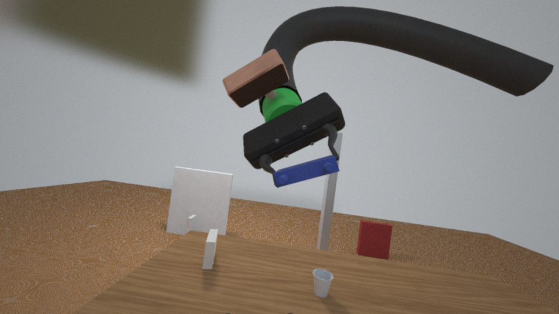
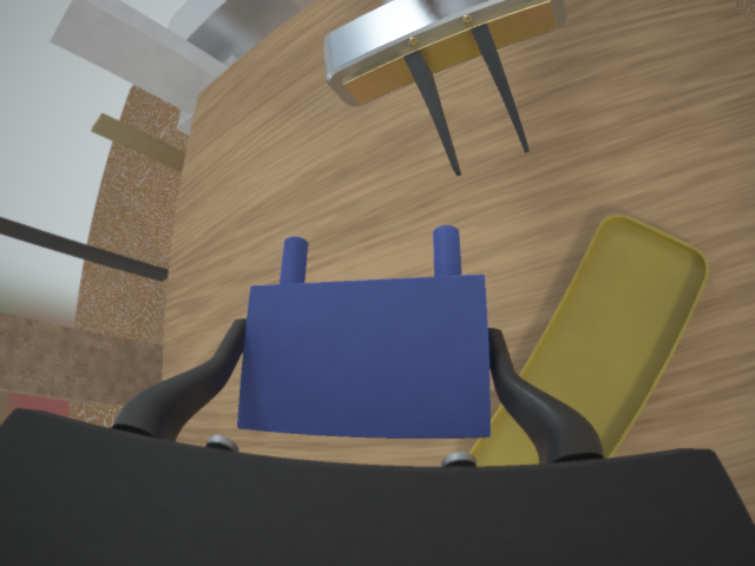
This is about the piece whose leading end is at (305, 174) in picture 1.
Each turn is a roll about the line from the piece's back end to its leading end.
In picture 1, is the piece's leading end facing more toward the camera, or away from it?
Toward

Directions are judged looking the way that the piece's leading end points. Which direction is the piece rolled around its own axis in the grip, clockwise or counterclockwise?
Counterclockwise

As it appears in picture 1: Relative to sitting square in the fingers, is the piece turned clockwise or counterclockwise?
Clockwise

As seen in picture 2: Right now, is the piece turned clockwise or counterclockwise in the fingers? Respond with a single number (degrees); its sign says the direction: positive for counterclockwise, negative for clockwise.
10
